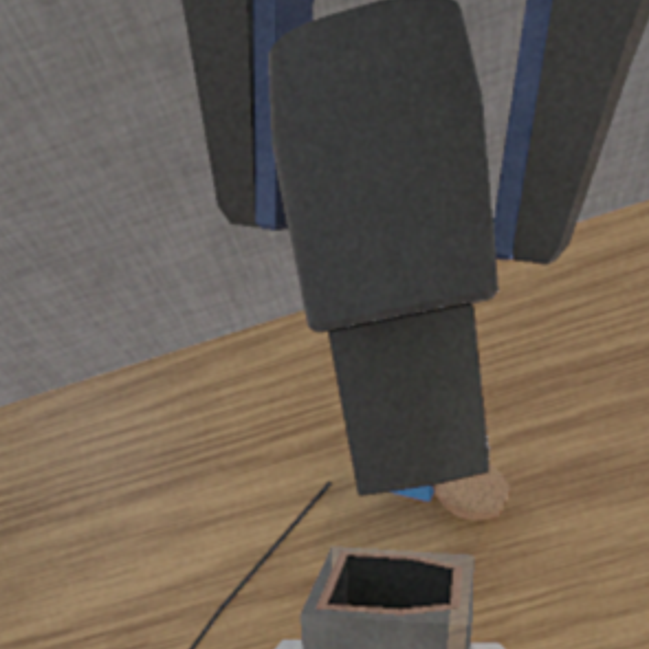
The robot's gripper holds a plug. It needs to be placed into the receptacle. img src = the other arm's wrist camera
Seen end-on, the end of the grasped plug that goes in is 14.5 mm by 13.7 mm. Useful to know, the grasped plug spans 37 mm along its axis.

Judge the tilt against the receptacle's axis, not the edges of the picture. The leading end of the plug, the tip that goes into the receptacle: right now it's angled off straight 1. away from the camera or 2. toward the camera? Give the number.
2
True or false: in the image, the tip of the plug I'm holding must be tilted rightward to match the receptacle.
False
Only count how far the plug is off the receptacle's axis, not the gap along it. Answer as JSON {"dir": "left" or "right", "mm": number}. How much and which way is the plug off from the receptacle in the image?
{"dir": "right", "mm": 3}
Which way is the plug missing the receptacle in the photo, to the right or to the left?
It's missing it to the right.
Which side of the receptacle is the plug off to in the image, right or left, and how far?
Right, 3 mm
